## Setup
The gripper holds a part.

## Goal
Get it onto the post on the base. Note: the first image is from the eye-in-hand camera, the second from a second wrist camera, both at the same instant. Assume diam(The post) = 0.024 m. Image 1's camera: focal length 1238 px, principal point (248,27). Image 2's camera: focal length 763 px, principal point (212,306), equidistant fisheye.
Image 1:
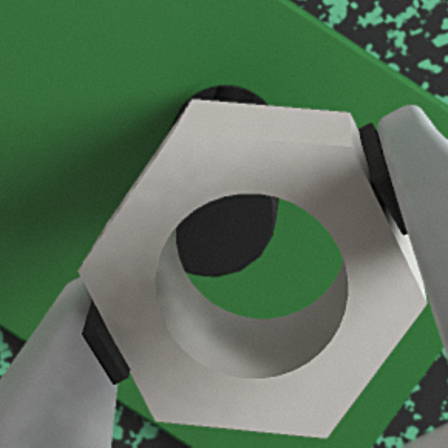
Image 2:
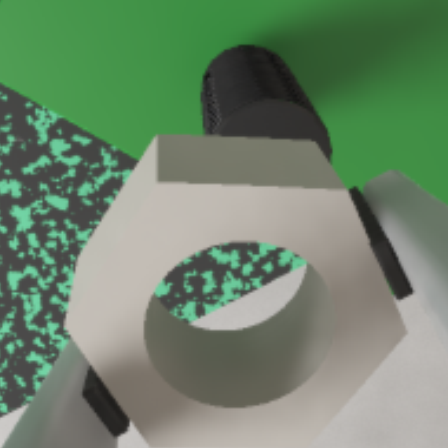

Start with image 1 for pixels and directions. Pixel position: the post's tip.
(208,211)
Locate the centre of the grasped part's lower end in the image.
(260,237)
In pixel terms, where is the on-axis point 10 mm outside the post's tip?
(203,229)
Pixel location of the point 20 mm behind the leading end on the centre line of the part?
(251,286)
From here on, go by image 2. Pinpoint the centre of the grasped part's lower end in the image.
(227,260)
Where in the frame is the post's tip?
(270,160)
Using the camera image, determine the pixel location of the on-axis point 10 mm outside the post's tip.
(276,179)
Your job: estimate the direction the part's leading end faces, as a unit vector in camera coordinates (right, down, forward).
[-0.07, -0.48, 0.87]
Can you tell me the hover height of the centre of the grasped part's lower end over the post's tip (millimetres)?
30.5 mm
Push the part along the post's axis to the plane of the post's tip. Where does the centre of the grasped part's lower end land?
(218,187)
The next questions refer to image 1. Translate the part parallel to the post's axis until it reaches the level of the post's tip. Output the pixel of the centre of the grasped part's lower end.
(265,182)
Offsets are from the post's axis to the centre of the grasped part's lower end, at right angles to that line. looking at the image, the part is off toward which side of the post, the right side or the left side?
the right side
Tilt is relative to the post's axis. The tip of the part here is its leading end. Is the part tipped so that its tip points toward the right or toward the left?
Its tip points toward the right.
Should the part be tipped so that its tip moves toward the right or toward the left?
Its tip should move toward the left.
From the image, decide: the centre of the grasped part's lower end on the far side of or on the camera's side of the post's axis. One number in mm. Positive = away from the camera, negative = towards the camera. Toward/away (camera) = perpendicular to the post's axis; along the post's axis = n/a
-6.7
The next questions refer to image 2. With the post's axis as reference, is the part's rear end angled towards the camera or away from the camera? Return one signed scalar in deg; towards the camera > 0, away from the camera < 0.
0.3
